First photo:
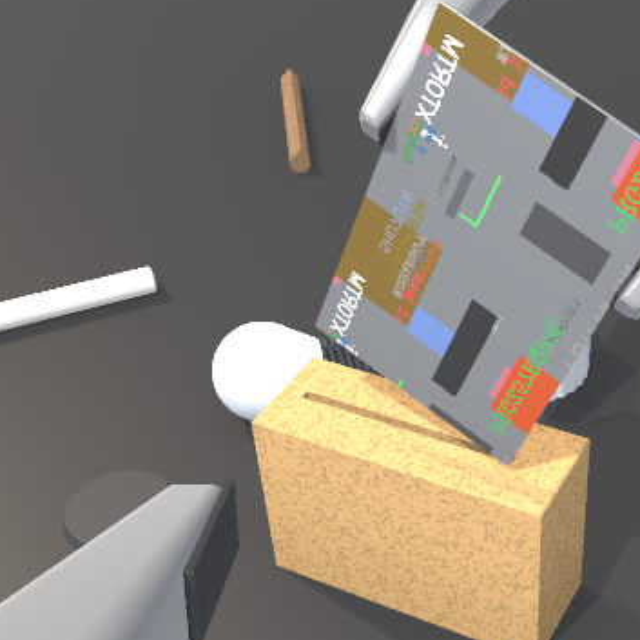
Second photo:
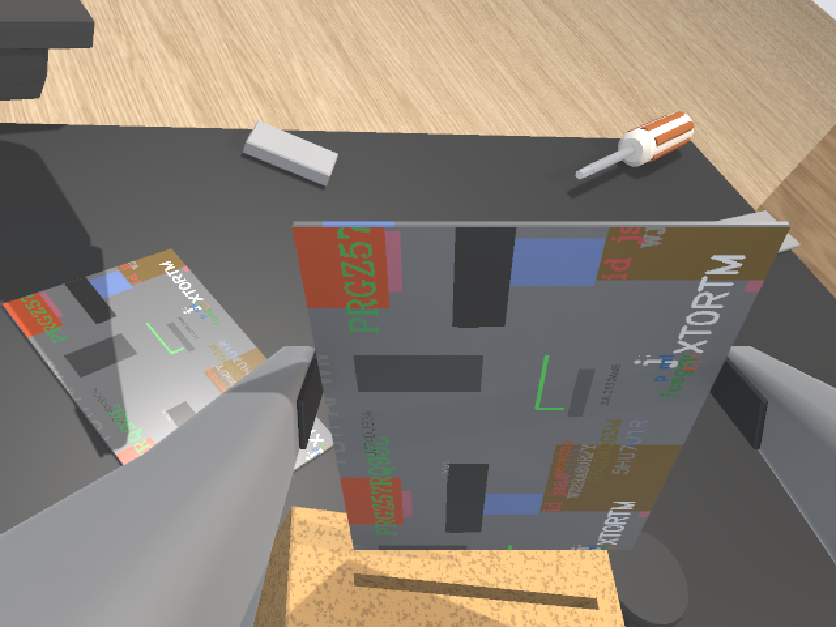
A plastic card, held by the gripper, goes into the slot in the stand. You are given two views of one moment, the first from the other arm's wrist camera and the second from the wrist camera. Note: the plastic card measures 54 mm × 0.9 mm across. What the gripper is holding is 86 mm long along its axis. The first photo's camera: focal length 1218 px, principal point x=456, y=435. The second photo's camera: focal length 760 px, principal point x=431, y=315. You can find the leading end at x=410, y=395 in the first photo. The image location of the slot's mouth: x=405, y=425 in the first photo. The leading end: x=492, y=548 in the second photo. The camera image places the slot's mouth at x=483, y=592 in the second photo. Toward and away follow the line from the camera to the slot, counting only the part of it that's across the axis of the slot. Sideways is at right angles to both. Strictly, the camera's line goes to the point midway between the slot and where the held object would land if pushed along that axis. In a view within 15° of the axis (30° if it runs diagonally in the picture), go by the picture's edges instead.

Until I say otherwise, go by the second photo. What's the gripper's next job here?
Swing the plastic card's tail end 14° down in the image and 19° away from the camera, pivoting on its leading end. Turn it 4° counterclockwise, as seen from its tail end. Move the plastic card 4.9 mm down in the image and 0.7 mm away from the camera. Then push it straight in.
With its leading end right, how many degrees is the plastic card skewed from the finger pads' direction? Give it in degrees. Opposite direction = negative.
0
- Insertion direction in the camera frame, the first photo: [0.02, 0.75, 0.66]
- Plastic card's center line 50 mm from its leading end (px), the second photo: x=513, y=406
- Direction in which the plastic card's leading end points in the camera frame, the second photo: [0.00, 0.64, 0.76]
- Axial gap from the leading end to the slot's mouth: 13.0 mm
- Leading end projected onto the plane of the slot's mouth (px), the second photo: x=464, y=575
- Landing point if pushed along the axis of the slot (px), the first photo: x=413, y=438
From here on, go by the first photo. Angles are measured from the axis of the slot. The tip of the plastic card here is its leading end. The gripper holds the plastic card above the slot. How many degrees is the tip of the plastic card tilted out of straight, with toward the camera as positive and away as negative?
-11°
